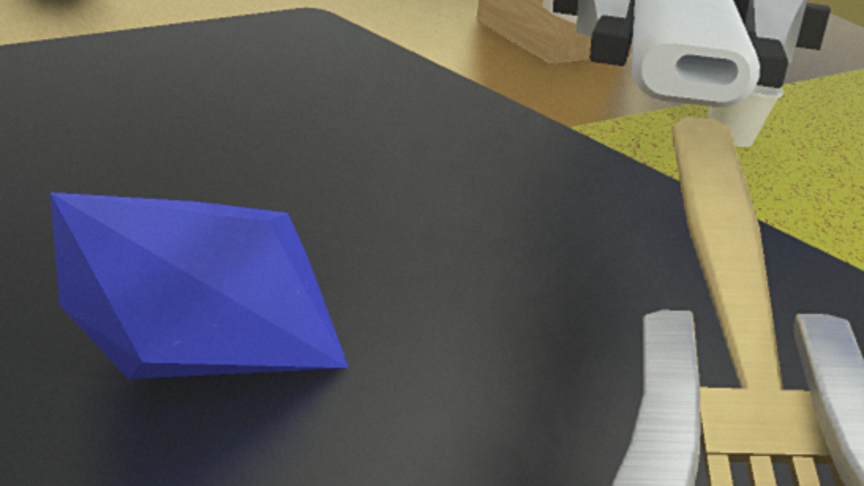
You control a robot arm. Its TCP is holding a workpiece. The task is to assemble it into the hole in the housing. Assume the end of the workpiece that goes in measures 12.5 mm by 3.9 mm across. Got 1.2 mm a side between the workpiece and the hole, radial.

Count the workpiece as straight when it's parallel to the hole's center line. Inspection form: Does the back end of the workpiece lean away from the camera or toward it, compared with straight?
The back end leans 9° away from the camera.

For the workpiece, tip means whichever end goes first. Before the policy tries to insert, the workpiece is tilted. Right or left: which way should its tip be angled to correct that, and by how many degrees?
Right, 2 degrees

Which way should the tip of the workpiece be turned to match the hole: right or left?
Right

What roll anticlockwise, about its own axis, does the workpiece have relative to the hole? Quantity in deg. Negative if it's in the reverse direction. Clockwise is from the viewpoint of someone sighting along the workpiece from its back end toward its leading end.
1

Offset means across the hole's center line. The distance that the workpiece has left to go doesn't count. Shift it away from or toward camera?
Toward

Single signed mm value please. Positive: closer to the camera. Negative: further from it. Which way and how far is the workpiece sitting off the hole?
-3.5

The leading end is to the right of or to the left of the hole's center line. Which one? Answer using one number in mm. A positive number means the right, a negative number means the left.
-3.9

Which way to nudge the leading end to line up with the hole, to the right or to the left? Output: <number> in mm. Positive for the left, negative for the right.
-3.9

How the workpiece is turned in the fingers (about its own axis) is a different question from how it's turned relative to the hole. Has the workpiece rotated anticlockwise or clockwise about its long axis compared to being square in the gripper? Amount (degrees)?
clockwise, 5°

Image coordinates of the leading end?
(698, 122)

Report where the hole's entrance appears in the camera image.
(706, 69)

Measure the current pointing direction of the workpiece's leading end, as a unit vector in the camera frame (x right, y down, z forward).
[-0.04, -0.65, 0.76]

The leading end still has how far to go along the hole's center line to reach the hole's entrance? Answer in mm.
21.7 mm

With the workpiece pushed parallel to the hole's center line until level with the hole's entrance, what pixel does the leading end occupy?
(693, 87)

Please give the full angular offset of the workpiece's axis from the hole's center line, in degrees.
9°
